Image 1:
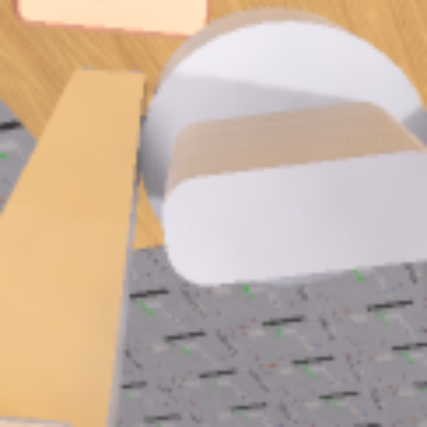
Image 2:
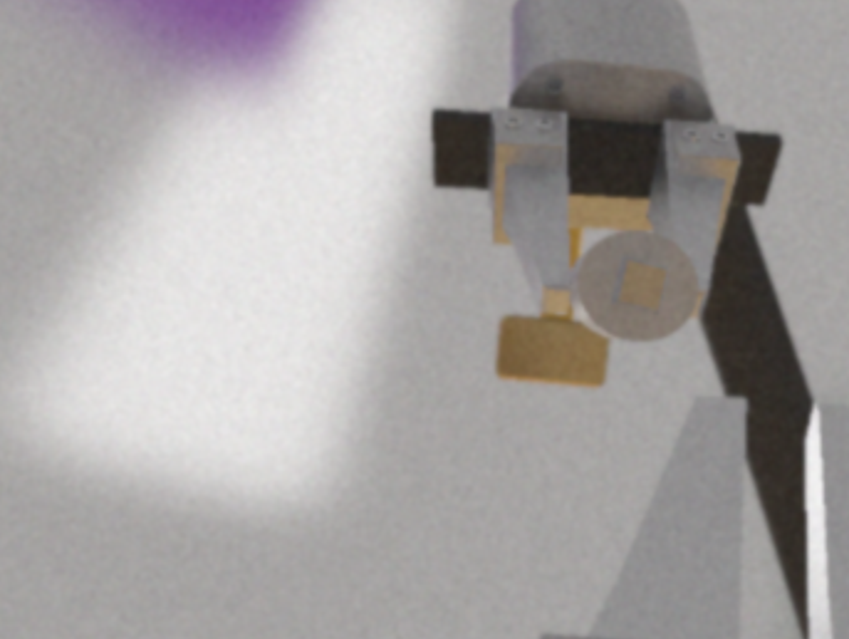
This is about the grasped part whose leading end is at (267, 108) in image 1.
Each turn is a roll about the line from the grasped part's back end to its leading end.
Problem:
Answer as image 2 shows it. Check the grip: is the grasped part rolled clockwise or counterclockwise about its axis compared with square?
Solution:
Clockwise
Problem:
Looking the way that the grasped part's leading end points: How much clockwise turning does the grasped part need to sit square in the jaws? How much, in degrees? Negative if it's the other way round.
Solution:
12
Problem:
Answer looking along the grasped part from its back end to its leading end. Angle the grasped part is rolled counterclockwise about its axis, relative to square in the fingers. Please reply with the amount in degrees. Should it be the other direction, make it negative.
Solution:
12
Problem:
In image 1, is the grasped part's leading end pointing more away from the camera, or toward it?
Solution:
Away
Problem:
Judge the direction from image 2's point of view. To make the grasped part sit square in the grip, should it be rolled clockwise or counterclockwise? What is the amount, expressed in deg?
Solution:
Counterclockwise, 12 degrees
